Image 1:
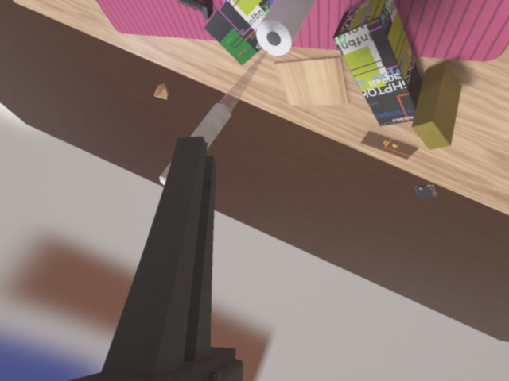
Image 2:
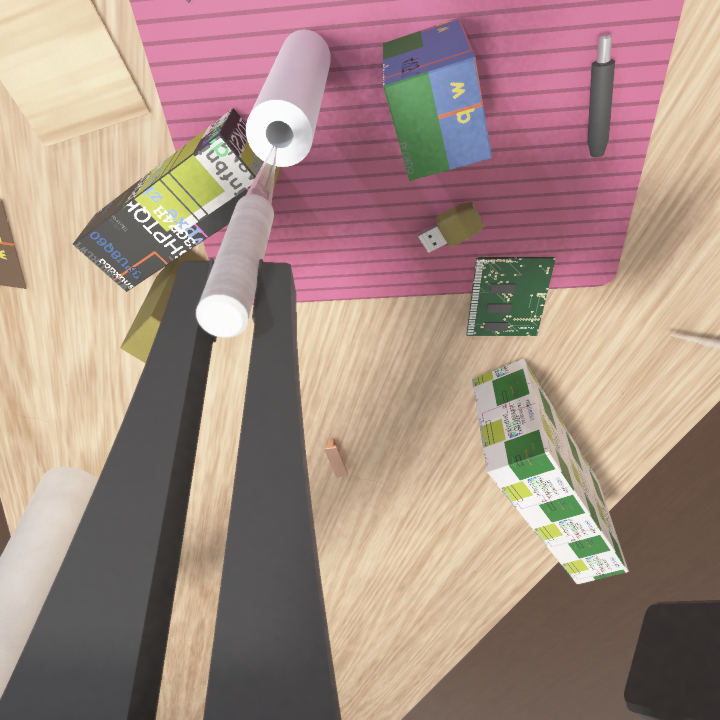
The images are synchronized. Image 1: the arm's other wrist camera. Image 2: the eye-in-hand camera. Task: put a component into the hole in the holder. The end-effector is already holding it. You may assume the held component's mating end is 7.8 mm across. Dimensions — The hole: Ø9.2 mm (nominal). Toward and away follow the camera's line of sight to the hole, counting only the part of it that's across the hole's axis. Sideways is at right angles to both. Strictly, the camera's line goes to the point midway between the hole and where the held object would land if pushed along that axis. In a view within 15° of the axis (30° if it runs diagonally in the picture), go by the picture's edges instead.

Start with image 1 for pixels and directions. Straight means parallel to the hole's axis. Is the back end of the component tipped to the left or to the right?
left
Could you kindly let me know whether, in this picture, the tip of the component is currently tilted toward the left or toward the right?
The tip is tilted toward the right.
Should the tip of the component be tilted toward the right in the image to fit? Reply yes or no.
no
